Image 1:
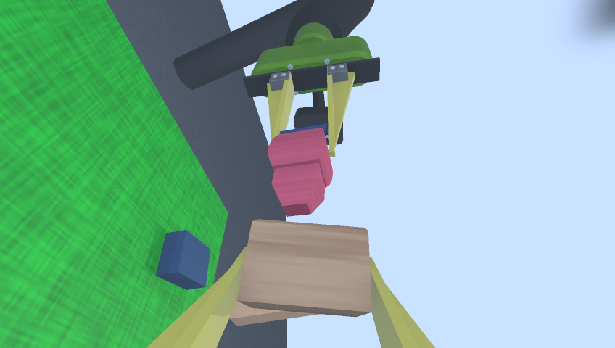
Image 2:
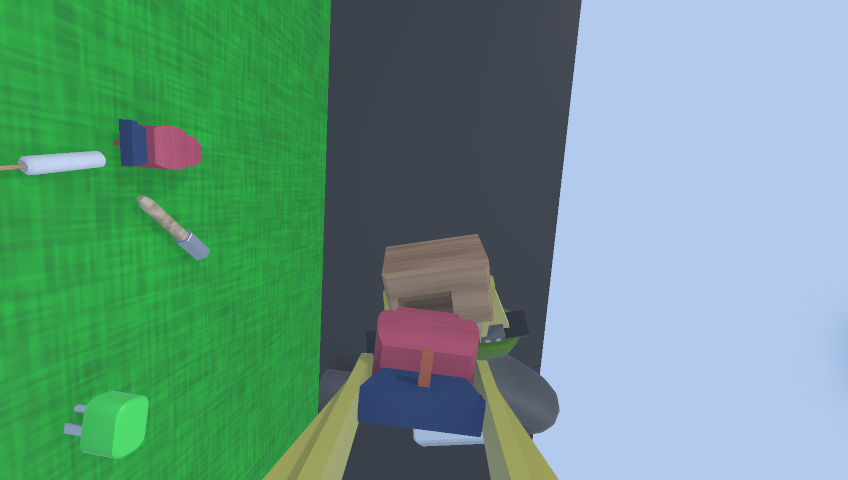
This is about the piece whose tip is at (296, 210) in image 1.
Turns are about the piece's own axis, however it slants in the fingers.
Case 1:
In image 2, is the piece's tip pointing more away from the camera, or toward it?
Away
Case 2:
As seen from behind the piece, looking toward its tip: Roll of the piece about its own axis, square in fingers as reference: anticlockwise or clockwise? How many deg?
Clockwise, 4°
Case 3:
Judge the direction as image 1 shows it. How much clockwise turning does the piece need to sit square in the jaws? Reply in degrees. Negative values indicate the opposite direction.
4
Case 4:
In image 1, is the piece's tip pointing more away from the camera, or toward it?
Toward
